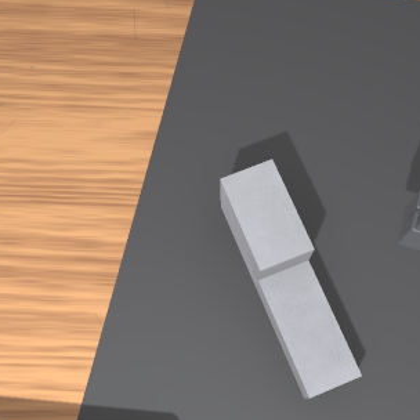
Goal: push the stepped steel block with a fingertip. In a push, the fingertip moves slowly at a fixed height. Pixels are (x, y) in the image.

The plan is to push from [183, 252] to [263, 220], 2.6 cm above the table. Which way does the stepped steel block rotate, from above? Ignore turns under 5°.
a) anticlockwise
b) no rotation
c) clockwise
c
